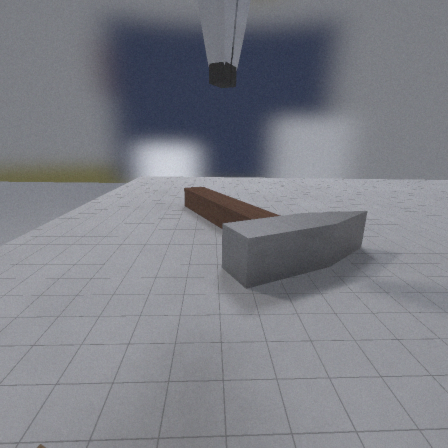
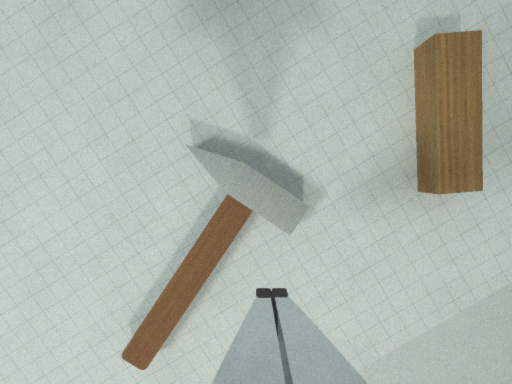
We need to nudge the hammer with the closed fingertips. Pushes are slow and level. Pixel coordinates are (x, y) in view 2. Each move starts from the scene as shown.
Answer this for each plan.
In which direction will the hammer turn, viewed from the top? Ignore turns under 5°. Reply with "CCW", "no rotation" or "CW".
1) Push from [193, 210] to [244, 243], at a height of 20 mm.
CCW
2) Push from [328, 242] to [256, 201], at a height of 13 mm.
no rotation
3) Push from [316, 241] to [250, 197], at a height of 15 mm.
no rotation
